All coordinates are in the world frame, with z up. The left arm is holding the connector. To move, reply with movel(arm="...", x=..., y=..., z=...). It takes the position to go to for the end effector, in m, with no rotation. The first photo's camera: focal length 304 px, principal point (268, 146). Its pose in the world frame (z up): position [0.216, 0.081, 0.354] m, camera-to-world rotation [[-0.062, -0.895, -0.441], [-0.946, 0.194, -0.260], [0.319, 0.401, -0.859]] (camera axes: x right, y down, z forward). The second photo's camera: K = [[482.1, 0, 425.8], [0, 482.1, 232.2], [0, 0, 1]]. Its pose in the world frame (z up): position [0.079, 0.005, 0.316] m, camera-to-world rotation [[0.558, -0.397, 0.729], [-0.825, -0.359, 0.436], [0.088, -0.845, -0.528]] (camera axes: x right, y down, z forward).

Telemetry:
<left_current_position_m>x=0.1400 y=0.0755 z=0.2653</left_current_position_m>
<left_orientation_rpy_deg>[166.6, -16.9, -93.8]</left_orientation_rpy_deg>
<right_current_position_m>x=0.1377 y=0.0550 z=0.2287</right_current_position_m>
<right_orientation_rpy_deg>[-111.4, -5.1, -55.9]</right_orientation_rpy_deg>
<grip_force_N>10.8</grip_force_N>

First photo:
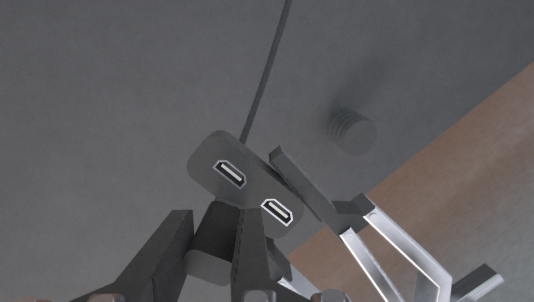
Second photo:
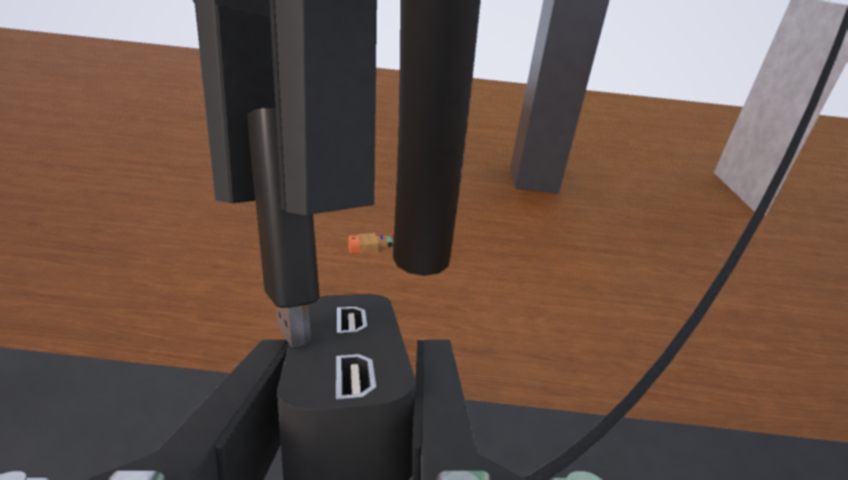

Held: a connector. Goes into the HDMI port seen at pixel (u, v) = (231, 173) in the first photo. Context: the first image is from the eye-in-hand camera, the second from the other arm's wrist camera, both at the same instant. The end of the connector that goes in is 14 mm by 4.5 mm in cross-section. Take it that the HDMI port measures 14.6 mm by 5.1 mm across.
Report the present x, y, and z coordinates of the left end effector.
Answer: x=0.1400 y=0.0755 z=0.2653
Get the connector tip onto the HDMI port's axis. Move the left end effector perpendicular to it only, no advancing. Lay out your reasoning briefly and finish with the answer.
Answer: Now at x=0.1400 y=0.0755 z=0.2653
Move by x=0.0148 y=-0.0032 z=-0.0031
x: 0.1400 + 0.0148 = 0.1548
y: 0.0755 - 0.0032 = 0.0723
z: 0.2653 - 0.0031 = 0.2622
So: movel(arm="left", x=0.1548, y=0.0723, z=0.2622)
